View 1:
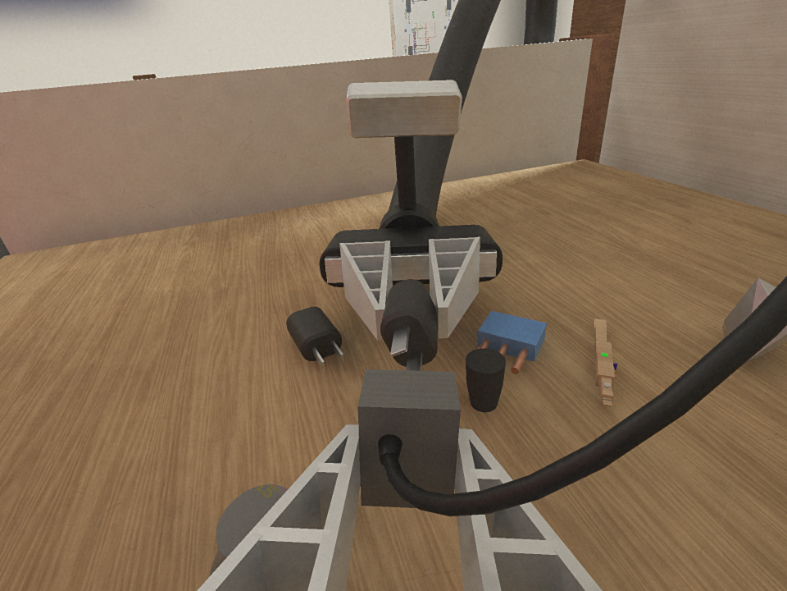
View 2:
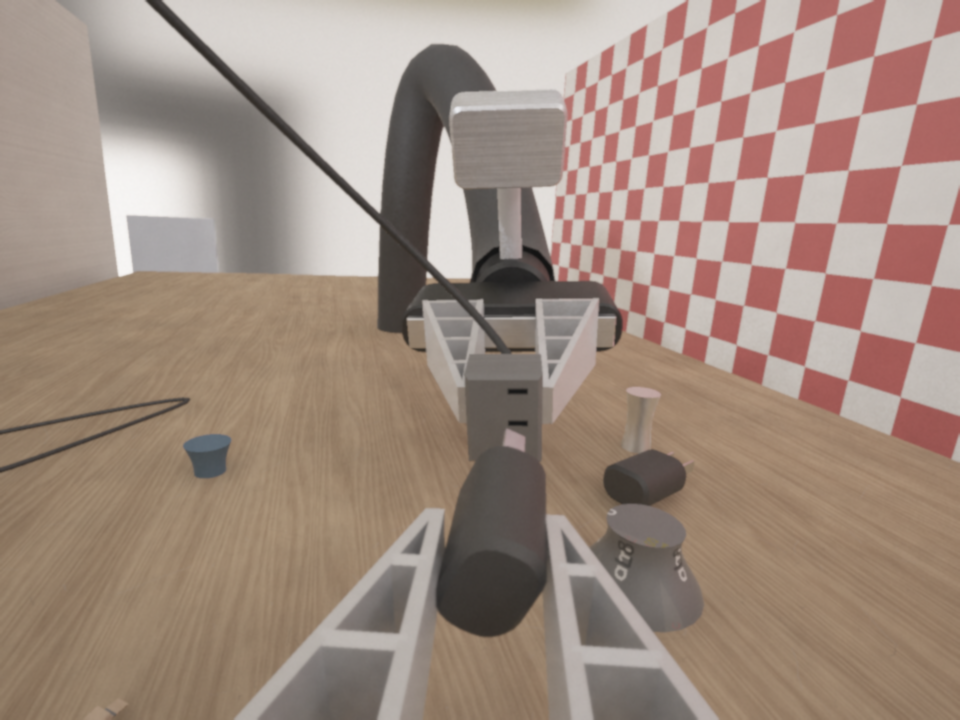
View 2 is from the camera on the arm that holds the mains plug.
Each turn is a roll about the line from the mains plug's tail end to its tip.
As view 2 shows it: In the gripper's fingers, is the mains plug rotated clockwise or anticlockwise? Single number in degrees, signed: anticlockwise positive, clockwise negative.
-23
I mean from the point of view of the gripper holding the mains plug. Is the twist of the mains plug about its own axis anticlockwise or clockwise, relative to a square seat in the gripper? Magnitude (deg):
clockwise, 23°
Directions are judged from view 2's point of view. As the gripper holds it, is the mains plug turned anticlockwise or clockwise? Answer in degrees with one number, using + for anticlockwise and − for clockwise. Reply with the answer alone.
-23
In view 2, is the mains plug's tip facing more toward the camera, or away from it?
away
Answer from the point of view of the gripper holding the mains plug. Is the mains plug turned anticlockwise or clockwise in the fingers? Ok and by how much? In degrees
clockwise, 23°
